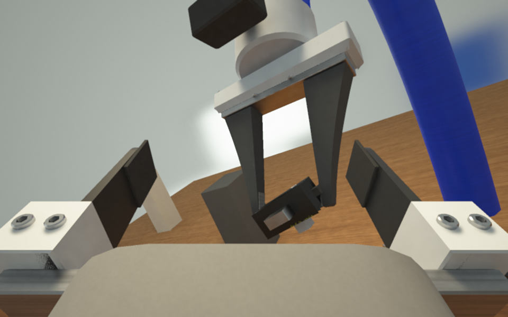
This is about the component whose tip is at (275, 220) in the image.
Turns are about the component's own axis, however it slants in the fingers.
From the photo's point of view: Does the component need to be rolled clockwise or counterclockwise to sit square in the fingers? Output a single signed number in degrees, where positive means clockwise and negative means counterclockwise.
19

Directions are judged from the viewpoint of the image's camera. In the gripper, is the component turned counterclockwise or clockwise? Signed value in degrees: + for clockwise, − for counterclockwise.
-19

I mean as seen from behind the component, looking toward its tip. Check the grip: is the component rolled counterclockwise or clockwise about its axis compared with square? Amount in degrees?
clockwise, 19°
